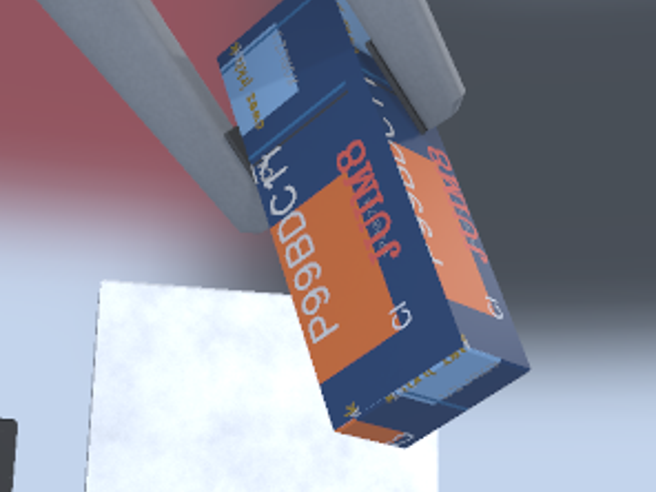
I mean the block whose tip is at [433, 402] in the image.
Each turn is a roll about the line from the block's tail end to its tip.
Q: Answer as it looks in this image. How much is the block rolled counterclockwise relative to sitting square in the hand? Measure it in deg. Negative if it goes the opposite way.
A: 9.0

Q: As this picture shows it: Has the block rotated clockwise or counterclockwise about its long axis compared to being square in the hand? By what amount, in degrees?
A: counterclockwise, 9.0 degrees

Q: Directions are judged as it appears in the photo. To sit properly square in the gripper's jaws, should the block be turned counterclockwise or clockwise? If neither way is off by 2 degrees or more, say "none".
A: clockwise

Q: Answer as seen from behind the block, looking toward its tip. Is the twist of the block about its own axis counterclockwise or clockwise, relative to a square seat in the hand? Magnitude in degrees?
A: clockwise, 9.0 degrees
